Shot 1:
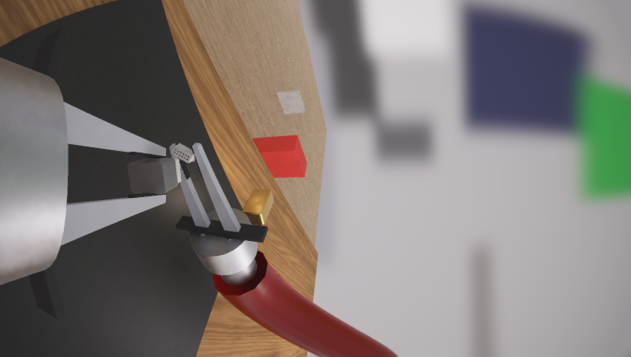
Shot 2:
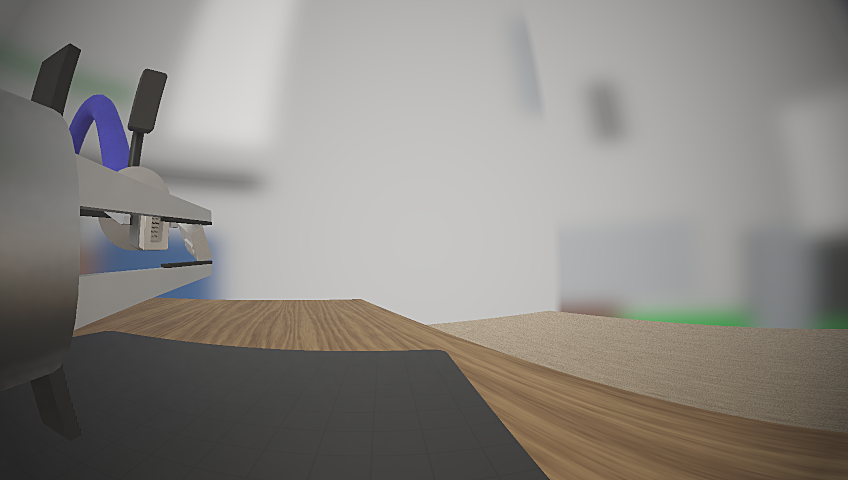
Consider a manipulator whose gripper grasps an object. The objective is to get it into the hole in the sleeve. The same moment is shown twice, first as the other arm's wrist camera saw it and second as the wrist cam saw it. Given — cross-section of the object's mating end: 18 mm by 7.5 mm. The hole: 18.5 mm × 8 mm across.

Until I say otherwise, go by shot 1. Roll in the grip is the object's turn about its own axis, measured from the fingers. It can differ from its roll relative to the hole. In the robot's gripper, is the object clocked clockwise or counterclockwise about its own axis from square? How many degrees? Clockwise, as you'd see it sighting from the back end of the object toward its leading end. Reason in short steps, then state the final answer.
Across its leading end, its midline runs from (172, 149) to (190, 159)
Square in the fingers, that would run from (171, 155) to (191, 153)
So it's rolled about 31° counterclockwise
Final answer: counterclockwise, 31 degrees

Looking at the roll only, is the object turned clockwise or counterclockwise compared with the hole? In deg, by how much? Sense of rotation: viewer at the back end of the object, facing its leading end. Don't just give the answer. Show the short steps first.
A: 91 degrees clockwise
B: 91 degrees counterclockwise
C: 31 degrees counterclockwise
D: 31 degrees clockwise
Across its leading end, its midline runs from (172, 149) to (190, 159)
Matched to the hole, that would run from (171, 155) to (191, 153)
So it's rolled about 31° counterclockwise
Final answer: C

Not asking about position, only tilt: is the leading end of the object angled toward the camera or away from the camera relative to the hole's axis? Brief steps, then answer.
Leading end at (181, 154)
10 mm back along its center line: (184, 153)
If it were straight, that would be at (187, 152)
The difference has a component of 2.2 px away from the camera
At about 1.0 px/mm, that's 2.2 / 1.0 = 2.2 mm
Its back end leans asin(2.2 / 10) = 13° that way, so its leading end points toward the camera
Final answer: toward

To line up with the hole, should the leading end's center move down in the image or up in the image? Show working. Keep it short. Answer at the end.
Leading end at (181, 154), hole at (164, 170)
Gap along the axis ≈ 27.2 mm
Pushed straight in, it lands at (163, 160)
Its miss has a component of 9.5 px up in the image
Scale that way ≈ 1.4 px/mm
Offset = 9.5 / 1.4 = 6.8 mm
Final answer: down
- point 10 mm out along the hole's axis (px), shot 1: (171, 167)
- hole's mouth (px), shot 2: (157, 226)
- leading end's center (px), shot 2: (187, 233)
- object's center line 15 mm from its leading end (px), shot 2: (199, 244)
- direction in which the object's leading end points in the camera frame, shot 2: [-0.86, -0.37, 0.36]
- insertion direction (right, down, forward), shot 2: [-0.92, -0.16, 0.36]
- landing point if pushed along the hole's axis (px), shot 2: (167, 226)
